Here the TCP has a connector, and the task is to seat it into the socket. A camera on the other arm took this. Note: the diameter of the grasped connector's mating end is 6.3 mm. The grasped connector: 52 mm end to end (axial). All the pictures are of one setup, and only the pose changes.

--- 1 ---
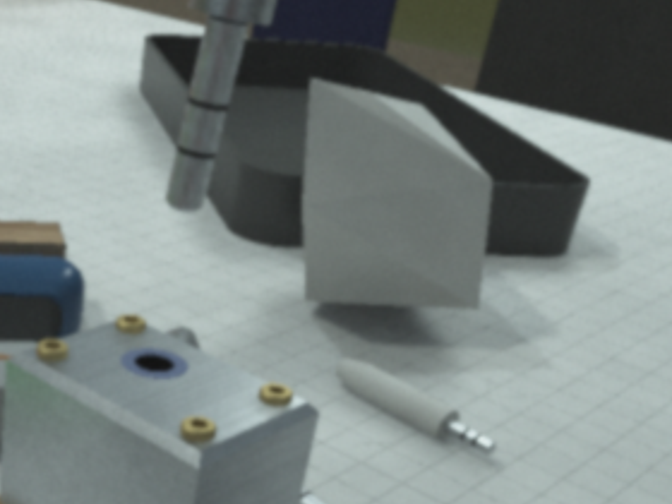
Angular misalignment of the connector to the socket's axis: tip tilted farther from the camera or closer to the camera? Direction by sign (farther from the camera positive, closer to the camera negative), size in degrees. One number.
-3
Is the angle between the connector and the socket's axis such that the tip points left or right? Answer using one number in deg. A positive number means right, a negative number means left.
-6
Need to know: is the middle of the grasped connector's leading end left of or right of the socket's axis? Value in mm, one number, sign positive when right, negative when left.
1.2
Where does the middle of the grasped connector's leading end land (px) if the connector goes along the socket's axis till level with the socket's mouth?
(163, 344)

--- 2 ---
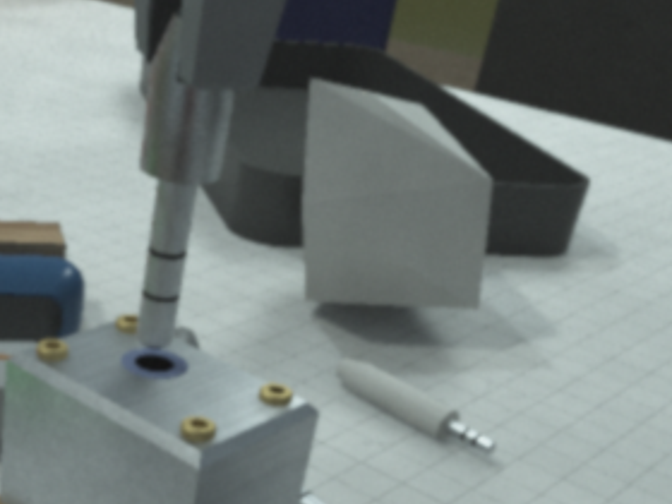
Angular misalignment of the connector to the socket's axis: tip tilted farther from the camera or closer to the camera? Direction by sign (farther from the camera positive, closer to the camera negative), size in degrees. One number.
2
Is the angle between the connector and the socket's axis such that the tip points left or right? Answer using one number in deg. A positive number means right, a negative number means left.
-1
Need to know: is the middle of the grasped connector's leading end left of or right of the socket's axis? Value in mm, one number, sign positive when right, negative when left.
-0.6
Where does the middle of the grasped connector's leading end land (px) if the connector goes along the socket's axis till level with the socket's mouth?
(151, 359)

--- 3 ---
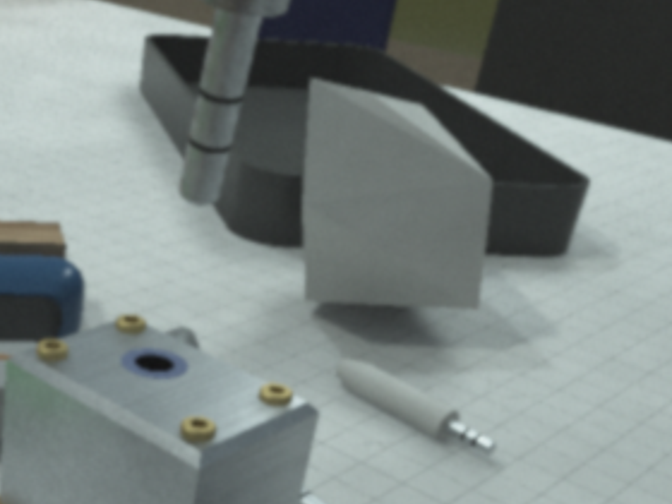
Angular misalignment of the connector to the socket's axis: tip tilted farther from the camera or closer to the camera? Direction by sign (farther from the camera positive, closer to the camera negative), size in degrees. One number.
9
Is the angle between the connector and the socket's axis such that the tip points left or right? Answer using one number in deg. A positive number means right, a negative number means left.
-4
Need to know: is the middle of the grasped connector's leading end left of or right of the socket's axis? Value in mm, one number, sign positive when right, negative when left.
3.3
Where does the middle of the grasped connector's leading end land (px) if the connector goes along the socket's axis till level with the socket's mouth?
(173, 369)

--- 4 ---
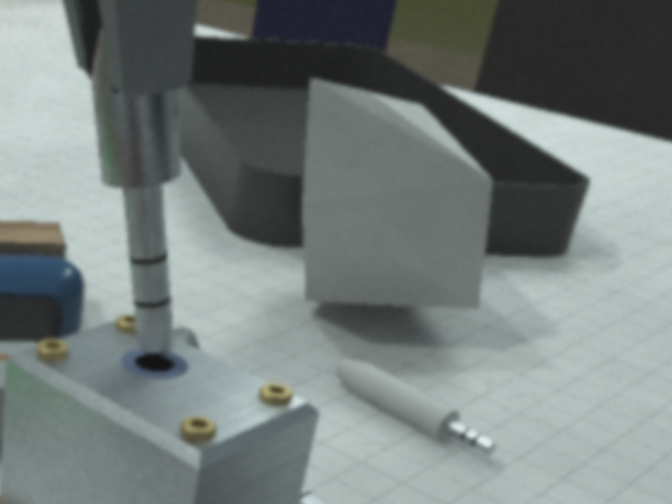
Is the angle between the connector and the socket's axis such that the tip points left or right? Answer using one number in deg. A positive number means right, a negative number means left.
11
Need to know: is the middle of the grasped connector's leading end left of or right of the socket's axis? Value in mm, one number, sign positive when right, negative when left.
0.1
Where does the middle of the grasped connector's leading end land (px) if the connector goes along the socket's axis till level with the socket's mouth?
(155, 357)

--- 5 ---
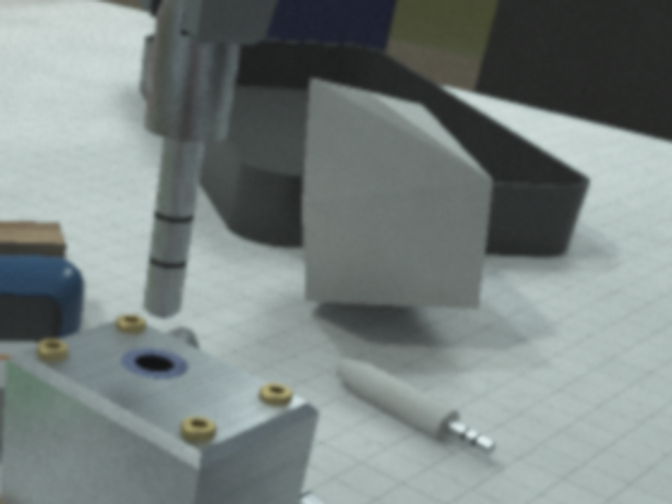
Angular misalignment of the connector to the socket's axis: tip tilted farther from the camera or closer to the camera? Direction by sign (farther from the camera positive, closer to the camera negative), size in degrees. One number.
0
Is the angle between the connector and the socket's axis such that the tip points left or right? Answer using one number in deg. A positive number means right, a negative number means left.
0
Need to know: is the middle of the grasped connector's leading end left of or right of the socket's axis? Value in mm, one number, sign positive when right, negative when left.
0.0
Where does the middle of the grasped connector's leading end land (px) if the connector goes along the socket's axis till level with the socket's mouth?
(154, 363)

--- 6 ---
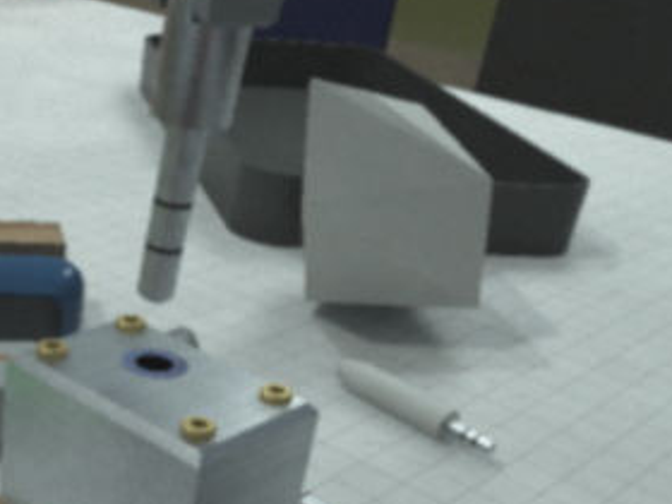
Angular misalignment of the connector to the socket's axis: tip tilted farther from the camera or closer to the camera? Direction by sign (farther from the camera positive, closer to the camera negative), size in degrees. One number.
2
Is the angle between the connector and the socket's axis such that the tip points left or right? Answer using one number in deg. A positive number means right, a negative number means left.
-4
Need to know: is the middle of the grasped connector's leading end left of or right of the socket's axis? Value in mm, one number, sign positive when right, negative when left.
-1.5
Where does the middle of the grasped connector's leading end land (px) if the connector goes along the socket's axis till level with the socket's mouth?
(146, 357)

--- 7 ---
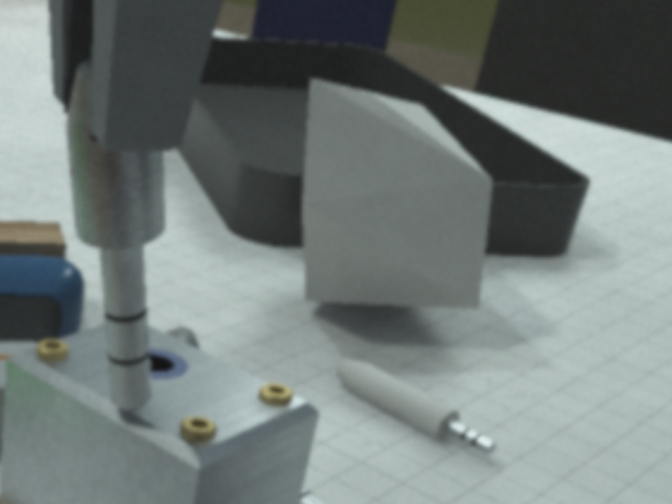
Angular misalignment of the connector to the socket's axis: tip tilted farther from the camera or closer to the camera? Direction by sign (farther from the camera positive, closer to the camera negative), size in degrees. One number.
8
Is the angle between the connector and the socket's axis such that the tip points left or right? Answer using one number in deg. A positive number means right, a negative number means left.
8
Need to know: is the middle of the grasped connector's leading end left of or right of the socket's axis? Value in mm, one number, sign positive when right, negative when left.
-3.0
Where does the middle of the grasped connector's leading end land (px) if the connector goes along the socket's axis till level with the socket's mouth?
(130, 408)

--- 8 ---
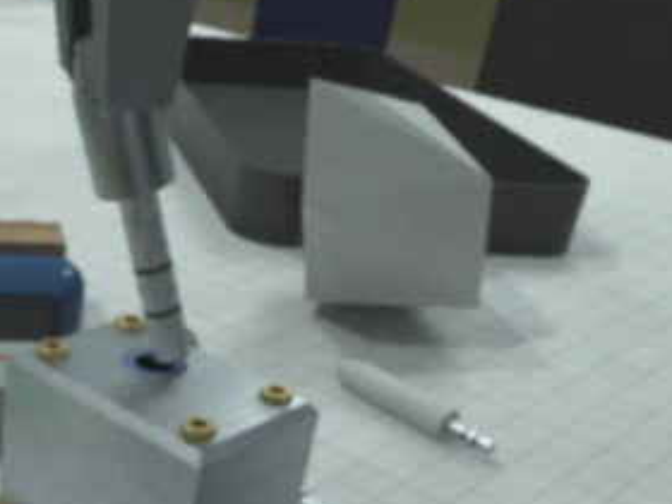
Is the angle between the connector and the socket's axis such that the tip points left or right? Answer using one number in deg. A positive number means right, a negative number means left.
19
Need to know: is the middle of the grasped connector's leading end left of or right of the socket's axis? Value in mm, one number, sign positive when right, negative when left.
3.1
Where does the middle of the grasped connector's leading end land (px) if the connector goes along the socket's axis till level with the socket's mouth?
(171, 370)
